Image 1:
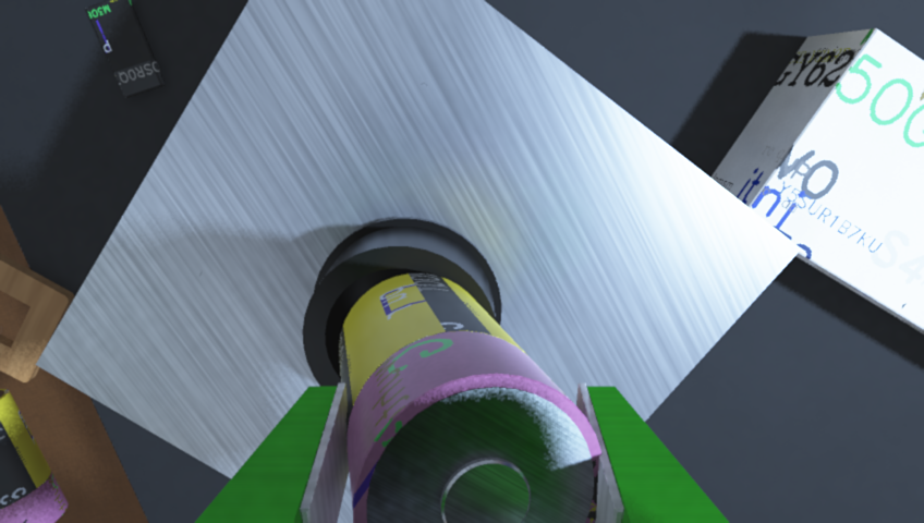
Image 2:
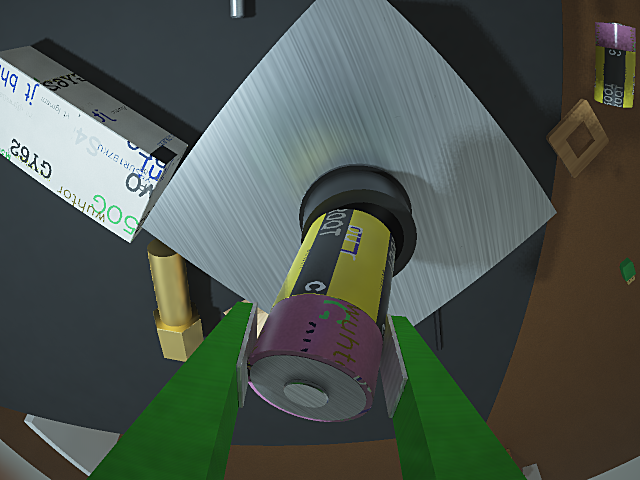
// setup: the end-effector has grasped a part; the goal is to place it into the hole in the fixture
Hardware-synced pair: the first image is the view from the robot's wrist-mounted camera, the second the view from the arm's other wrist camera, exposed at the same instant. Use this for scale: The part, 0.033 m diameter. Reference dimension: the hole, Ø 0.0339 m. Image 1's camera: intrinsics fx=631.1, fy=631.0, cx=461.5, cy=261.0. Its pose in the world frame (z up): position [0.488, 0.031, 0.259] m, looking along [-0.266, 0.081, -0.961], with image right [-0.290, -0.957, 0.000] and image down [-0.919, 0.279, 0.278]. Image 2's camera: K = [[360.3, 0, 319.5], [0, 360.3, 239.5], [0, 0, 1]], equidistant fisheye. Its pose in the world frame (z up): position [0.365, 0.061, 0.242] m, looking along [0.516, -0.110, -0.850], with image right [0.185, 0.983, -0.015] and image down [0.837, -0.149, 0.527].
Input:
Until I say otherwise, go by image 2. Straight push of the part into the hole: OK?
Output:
Not yet. Tilt the part's back end 13° right, pivoting on its leading end. Move the part 3.6 mm right and 0.8 mm farther from the camera. Then push it straight in.
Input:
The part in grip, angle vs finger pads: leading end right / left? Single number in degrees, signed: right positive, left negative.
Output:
12
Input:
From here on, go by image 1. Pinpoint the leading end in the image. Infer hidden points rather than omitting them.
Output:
[415, 346]
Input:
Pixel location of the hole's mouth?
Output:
[400, 340]
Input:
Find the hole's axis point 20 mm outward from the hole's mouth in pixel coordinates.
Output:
[390, 381]
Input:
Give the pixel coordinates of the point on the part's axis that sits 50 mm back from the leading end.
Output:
[465, 456]
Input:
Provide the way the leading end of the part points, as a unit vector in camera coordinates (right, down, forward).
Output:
[-0.21, -0.19, 0.96]
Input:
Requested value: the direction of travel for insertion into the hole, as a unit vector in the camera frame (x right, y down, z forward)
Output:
[0.00, -0.28, 0.96]
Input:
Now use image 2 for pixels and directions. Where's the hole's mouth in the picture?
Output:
[359, 242]
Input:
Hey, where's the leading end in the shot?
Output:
[350, 247]
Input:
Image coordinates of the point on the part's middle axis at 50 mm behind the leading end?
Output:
[317, 357]
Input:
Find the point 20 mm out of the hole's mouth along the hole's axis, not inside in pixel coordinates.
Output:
[364, 275]
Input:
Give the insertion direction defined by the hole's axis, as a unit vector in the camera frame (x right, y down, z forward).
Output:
[0.01, -0.53, 0.85]
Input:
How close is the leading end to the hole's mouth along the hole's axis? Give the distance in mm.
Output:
3.7 mm
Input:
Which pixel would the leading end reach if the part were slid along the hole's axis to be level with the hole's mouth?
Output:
[350, 242]
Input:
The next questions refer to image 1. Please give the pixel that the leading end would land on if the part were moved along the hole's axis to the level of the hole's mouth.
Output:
[416, 339]
